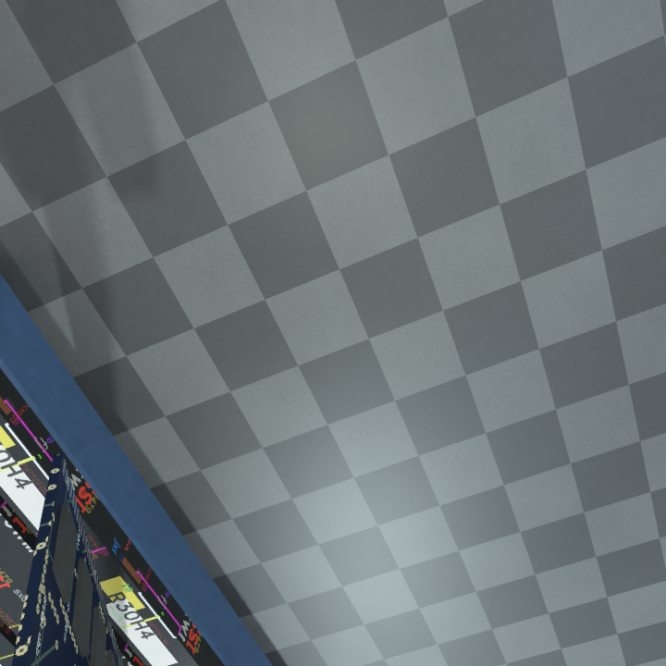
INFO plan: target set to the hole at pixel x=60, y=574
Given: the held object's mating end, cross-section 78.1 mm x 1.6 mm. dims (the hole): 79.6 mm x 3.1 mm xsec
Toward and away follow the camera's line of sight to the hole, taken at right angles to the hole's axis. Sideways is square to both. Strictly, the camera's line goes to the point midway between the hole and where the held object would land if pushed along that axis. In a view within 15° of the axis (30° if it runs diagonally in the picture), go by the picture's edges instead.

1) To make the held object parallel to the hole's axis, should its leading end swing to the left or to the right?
Right
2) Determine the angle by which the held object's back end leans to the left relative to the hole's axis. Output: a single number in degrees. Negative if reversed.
-19
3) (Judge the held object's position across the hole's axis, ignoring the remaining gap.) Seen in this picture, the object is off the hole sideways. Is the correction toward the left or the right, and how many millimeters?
Toward the left, 9.3 mm
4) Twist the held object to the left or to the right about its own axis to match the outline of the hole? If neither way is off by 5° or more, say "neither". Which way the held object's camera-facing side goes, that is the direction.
Left
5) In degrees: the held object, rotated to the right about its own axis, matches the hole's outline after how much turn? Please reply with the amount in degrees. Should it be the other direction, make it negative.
-22
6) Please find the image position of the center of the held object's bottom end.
(98, 591)
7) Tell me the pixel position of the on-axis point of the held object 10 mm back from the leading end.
(96, 631)
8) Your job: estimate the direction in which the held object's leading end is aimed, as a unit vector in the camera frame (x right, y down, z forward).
[-0.36, -0.40, 0.84]
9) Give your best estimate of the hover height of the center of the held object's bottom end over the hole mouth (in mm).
2.7 mm
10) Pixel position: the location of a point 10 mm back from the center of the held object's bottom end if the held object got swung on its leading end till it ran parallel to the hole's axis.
(77, 633)
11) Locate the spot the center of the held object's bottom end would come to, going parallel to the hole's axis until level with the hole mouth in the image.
(103, 580)
